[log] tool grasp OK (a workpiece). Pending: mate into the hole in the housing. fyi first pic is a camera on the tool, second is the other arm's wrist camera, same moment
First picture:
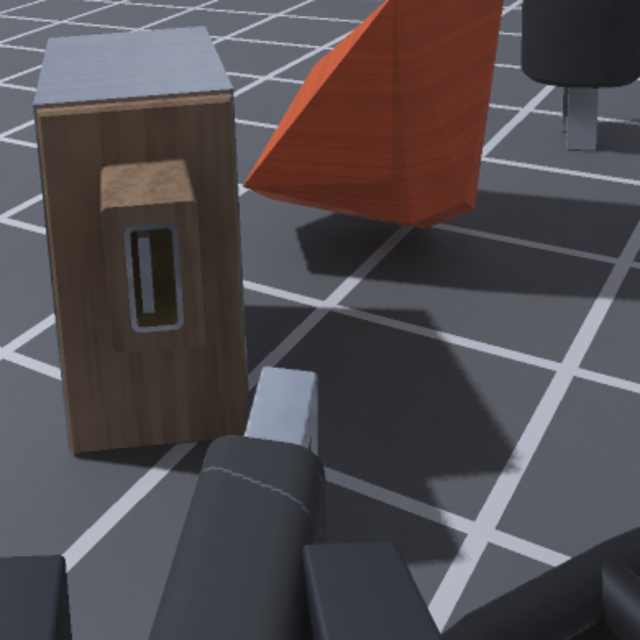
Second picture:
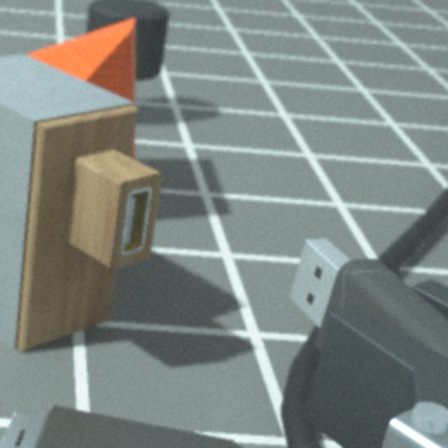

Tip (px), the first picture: (290, 428)
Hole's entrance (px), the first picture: (154, 278)
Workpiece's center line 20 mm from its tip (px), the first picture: (248, 633)
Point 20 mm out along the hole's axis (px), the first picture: (164, 374)
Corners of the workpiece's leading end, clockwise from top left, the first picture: (262, 364), (317, 370), (318, 490), (265, 482)
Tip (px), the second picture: (307, 268)
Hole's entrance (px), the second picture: (136, 221)
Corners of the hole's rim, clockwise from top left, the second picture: (130, 194), (149, 189), (141, 247), (123, 252)
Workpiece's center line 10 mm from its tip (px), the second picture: (339, 298)
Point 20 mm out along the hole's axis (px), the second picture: (211, 262)
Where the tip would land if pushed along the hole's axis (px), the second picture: (173, 199)
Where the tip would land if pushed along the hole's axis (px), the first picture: (237, 250)
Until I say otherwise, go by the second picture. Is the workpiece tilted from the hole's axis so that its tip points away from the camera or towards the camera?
Away
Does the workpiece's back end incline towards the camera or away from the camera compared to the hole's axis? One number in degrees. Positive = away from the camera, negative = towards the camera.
-14
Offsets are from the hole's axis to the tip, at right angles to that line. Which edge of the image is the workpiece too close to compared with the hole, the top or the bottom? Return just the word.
top
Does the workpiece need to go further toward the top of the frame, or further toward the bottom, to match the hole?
Further toward the bottom
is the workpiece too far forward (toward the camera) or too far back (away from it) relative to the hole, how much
too far back, 7.2 mm
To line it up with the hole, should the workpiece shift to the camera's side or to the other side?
the camera's side
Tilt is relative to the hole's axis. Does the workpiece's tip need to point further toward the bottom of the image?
Yes
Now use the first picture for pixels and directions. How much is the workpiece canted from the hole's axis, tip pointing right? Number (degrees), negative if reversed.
+19
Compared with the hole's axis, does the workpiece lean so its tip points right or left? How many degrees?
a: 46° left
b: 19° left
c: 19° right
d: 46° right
c
